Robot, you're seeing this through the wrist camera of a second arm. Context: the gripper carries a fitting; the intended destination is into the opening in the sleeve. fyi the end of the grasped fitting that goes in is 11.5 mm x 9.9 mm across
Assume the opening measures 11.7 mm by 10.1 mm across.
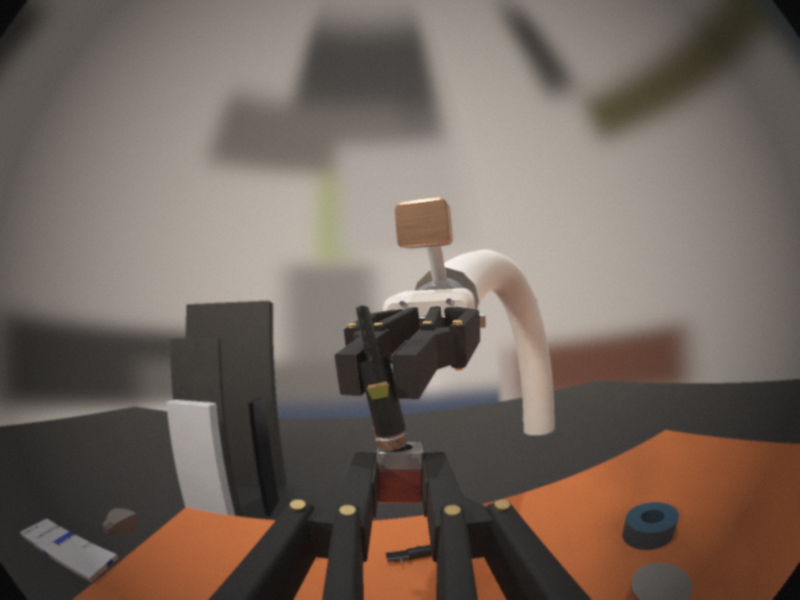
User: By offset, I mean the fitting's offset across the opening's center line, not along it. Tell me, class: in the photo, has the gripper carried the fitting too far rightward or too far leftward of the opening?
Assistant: It has carried it too far leftward.
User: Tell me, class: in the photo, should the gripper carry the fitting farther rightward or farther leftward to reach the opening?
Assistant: It should carry it farther rightward.
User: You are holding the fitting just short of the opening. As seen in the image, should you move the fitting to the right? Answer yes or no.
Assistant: Yes
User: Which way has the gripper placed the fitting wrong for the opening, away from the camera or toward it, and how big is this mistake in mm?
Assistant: Toward the camera, 3.8 mm.
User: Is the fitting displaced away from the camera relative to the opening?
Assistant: No
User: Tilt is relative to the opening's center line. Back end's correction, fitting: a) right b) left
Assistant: a
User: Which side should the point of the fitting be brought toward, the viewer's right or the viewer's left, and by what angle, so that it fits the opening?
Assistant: The viewer's left, 13°
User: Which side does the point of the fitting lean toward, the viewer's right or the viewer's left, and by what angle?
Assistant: The viewer's right, 13°
